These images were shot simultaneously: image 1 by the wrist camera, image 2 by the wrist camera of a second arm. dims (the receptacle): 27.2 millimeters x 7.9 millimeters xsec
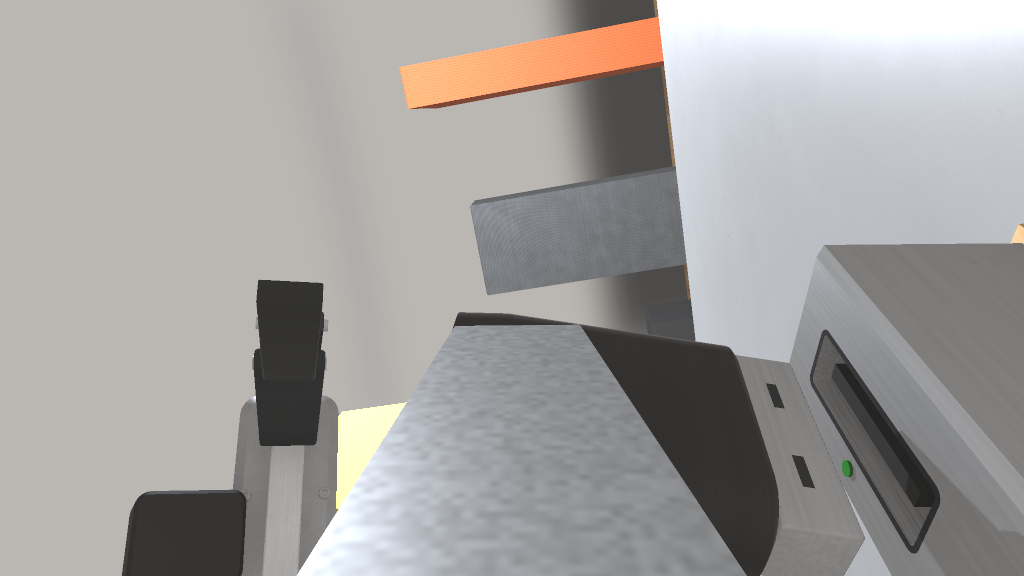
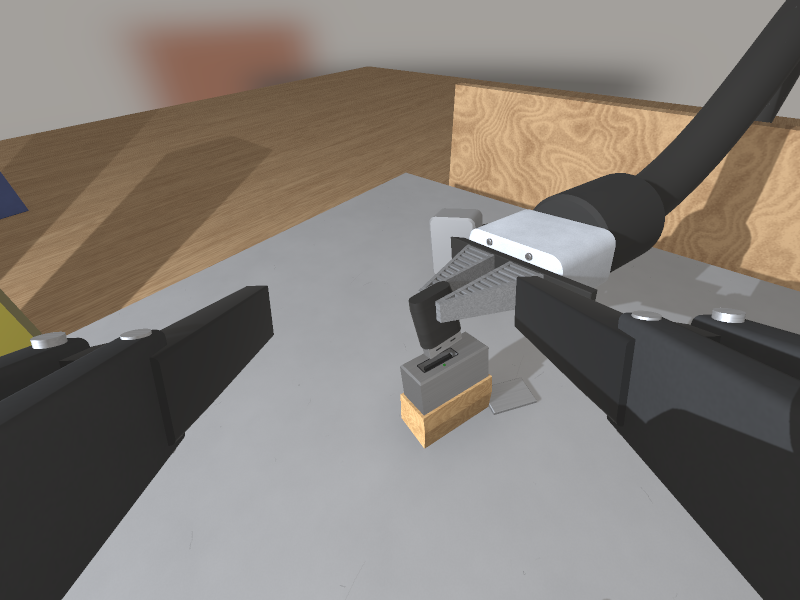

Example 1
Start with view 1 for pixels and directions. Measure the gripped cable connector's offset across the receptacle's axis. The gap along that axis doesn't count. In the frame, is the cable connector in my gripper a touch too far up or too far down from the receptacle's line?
down

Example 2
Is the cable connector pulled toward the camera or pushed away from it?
pulled

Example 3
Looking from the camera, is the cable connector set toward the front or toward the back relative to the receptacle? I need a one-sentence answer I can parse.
It is set toward the front.

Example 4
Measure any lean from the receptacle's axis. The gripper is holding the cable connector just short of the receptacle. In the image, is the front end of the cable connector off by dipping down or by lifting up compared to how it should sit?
down
